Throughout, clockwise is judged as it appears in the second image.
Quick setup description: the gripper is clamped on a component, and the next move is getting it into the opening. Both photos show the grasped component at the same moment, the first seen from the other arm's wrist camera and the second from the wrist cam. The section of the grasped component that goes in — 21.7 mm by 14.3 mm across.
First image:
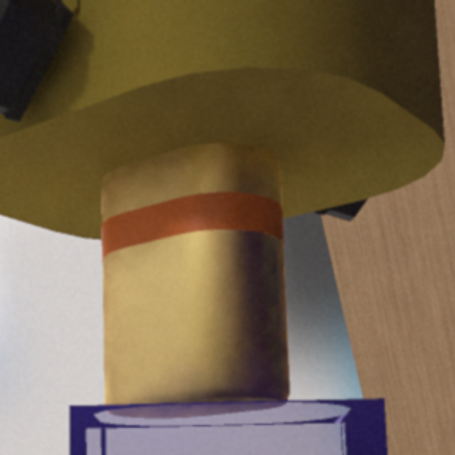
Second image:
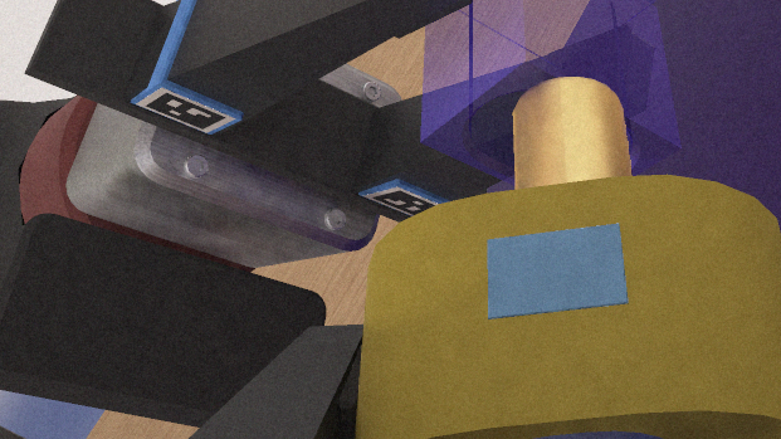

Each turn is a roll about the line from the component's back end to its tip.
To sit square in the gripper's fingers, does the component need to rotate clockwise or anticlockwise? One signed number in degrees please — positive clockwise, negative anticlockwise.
+8.7
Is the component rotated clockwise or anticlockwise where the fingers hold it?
anticlockwise
